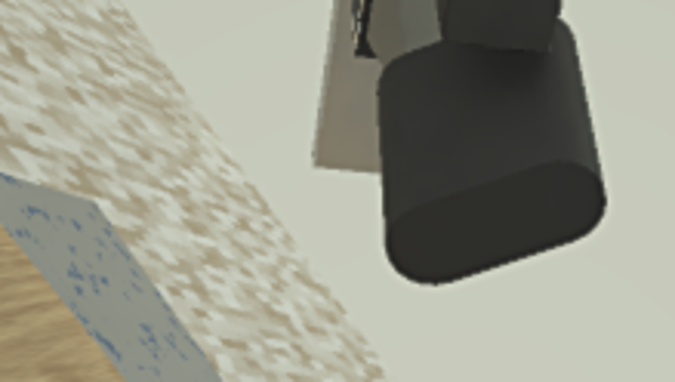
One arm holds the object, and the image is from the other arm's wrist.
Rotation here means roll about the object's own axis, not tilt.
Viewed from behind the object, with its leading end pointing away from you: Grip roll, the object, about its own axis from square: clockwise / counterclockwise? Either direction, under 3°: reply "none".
Clockwise
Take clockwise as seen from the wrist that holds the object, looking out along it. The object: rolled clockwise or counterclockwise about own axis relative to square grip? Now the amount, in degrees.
30.2° clockwise
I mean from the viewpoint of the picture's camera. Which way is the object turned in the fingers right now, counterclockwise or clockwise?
Counterclockwise
